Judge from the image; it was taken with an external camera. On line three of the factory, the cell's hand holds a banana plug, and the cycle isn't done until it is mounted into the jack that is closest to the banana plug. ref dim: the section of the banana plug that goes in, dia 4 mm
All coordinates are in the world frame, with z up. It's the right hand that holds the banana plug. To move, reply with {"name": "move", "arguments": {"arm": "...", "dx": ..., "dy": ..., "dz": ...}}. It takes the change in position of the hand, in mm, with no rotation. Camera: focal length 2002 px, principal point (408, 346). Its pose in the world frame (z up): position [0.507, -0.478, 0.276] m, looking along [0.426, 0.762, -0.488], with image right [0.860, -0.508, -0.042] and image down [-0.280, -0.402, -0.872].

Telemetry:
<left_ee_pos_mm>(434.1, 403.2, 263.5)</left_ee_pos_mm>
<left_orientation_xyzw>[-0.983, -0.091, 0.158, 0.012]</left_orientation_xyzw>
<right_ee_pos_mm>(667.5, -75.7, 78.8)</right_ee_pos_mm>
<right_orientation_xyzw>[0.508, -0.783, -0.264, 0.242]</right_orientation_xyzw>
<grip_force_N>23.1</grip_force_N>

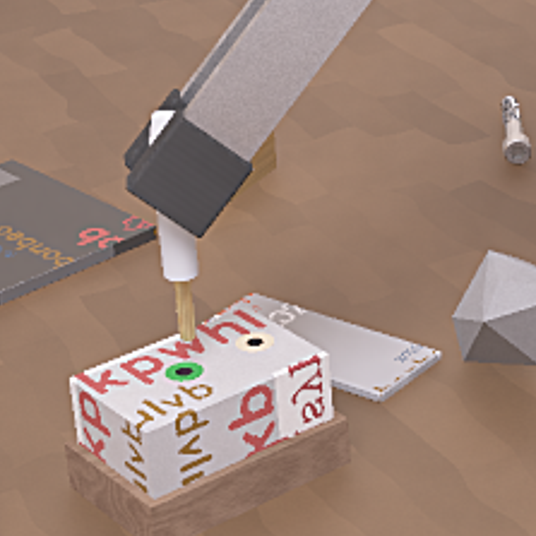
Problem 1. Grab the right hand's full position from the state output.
(667.5, -75.7, 78.8)
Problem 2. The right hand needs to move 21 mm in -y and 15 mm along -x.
{"name": "move", "arguments": {"arm": "right", "dx": -15.0, "dy": -21.0, "dz": 0.0}}
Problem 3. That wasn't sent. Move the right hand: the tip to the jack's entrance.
{"name": "move", "arguments": {"arm": "right", "dx": -3.0, "dy": -2.3, "dz": -7.3}}
